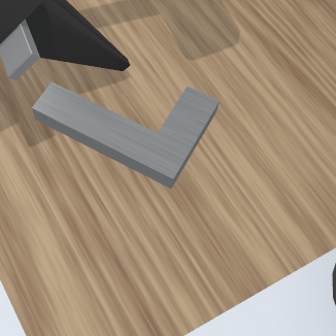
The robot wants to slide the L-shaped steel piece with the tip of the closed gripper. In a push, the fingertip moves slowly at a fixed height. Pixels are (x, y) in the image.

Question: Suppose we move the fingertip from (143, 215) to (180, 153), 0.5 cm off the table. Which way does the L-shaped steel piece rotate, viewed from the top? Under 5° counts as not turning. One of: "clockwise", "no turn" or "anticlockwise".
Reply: anticlockwise
